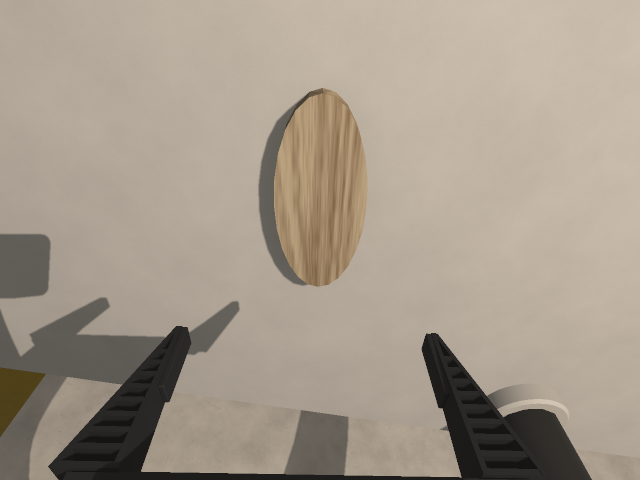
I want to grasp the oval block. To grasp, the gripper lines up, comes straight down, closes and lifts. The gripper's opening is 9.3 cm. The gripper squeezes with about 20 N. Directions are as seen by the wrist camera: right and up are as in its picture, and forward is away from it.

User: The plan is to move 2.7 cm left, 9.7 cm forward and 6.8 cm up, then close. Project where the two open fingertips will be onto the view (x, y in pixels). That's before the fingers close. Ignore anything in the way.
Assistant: [202, 193] and [342, 198]

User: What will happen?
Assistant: A finger hits the oval block on the way in.
